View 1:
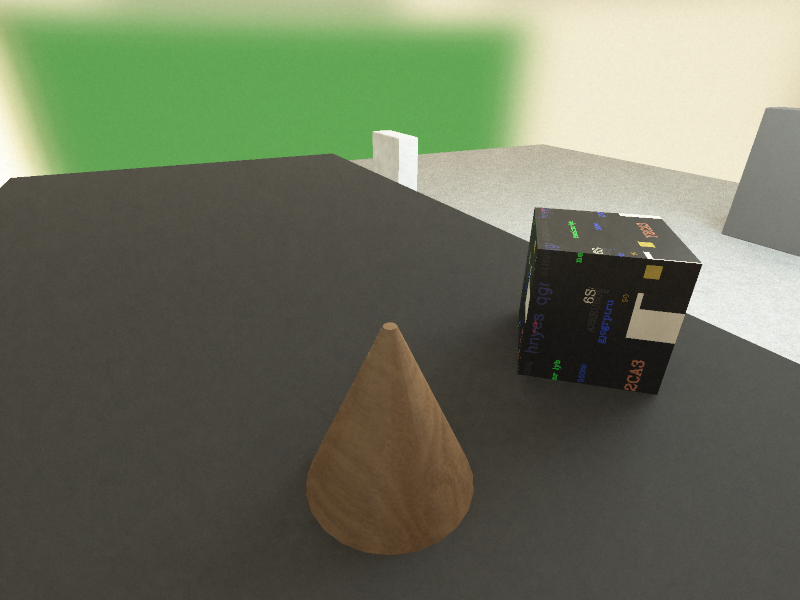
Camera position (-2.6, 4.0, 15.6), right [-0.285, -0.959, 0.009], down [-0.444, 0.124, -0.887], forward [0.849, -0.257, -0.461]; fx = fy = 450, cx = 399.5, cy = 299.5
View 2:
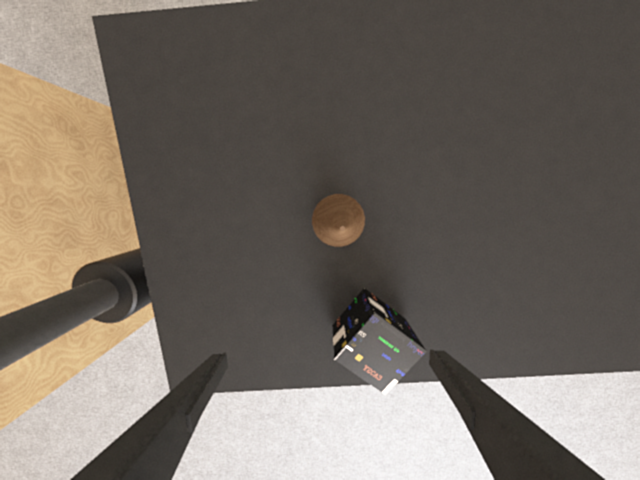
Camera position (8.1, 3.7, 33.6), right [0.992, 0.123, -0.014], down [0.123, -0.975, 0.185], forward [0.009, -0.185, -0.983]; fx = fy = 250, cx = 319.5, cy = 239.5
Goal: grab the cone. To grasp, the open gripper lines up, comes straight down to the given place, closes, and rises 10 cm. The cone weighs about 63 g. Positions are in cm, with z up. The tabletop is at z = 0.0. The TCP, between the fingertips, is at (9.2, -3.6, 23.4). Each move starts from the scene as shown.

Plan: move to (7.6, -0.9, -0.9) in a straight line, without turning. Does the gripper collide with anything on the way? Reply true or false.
true

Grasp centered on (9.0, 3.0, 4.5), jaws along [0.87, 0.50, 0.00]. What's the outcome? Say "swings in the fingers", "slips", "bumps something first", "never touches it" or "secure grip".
never touches it

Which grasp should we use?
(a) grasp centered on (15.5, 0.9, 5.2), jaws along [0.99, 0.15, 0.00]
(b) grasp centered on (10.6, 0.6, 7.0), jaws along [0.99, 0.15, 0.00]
(b)

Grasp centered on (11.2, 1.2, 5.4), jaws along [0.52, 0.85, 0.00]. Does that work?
Yes

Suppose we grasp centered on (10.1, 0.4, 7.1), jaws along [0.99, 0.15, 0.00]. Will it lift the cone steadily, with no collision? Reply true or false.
true

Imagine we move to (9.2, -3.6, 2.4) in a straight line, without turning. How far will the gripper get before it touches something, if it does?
All the way
